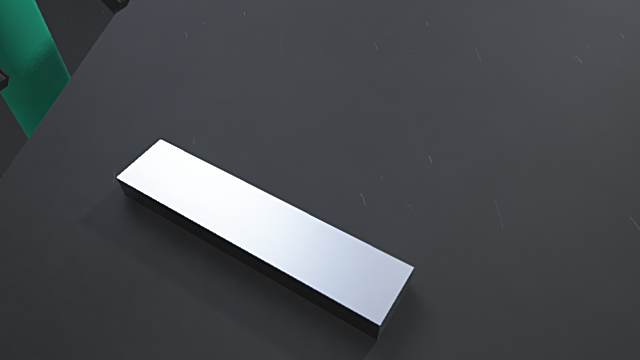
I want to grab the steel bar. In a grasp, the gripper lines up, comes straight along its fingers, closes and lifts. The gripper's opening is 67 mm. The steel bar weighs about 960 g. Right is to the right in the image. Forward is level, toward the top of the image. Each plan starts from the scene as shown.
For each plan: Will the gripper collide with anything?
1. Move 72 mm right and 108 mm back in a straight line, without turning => No
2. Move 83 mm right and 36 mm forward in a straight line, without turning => No
